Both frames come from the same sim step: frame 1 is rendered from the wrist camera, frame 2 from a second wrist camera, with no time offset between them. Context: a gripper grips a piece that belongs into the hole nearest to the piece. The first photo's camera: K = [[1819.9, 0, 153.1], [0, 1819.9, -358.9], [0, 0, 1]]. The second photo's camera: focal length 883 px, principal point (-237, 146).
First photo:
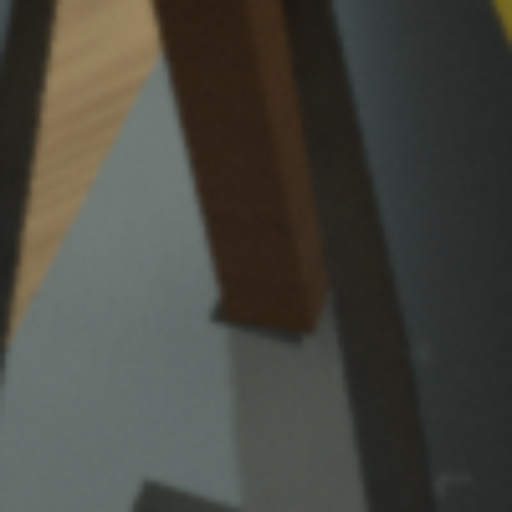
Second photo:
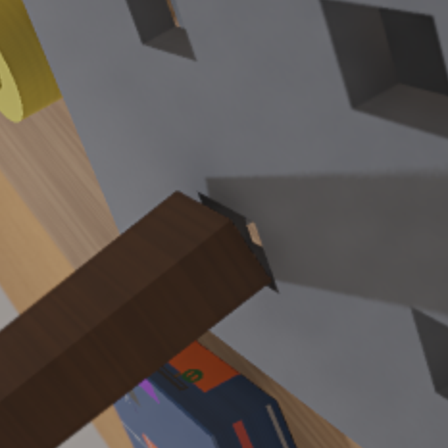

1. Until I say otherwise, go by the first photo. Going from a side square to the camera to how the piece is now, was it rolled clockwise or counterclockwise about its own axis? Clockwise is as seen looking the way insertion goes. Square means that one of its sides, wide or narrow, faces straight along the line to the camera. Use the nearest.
clockwise
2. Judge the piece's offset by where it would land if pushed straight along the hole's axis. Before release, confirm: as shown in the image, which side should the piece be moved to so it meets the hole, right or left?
Left
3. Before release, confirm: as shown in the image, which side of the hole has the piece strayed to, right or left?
Right
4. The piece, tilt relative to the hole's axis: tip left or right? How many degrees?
11 degrees right
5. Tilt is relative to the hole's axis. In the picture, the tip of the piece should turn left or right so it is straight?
left
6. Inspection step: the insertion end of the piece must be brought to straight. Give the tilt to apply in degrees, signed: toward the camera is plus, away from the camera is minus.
-3°
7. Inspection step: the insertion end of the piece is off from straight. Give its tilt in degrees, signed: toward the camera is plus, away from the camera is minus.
3°
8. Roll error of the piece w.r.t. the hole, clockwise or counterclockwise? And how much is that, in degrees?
0 degrees
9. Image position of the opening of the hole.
(267, 298)
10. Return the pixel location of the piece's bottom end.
(283, 294)
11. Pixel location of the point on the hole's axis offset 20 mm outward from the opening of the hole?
(273, 158)
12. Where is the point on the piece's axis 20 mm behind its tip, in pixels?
(251, 147)
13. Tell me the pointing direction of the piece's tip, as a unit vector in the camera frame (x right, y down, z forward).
[0.19, 0.89, 0.42]
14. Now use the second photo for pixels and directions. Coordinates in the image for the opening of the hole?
(237, 241)
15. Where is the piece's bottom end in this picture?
(223, 233)
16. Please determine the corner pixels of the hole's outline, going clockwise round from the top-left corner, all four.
(196, 191), (253, 221), (279, 294), (222, 258)
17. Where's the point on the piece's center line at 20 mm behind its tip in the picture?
(81, 345)
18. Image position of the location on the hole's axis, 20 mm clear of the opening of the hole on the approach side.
(79, 326)
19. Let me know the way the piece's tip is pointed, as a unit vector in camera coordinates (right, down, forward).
[0.77, -0.64, -0.07]
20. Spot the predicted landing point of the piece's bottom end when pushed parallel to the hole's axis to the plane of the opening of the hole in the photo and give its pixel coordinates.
(232, 229)
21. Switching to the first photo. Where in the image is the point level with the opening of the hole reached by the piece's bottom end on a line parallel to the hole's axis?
(282, 301)
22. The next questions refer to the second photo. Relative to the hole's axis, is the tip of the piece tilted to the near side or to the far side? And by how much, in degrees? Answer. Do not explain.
7 degrees to the near side
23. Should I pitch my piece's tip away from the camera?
Yes.
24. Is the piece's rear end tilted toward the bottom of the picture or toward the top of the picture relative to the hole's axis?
down
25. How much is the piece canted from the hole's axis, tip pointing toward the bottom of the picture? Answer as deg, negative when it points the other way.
-9
